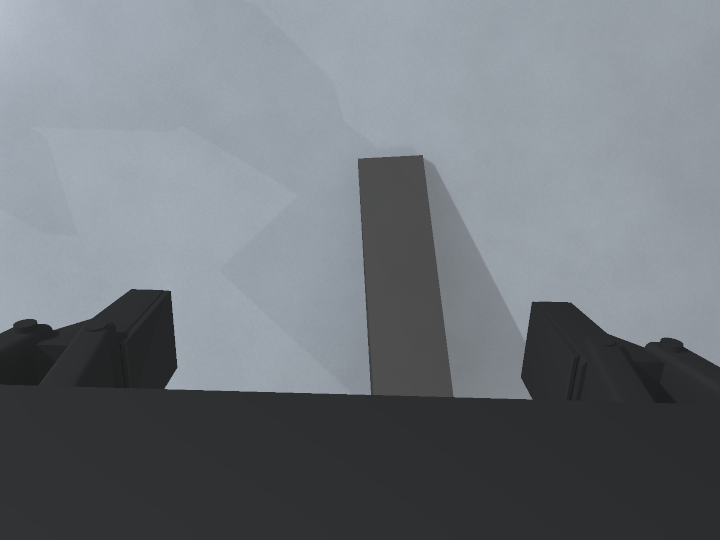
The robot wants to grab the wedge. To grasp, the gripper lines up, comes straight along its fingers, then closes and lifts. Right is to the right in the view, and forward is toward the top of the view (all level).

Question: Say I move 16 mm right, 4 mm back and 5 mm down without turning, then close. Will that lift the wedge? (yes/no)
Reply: yes
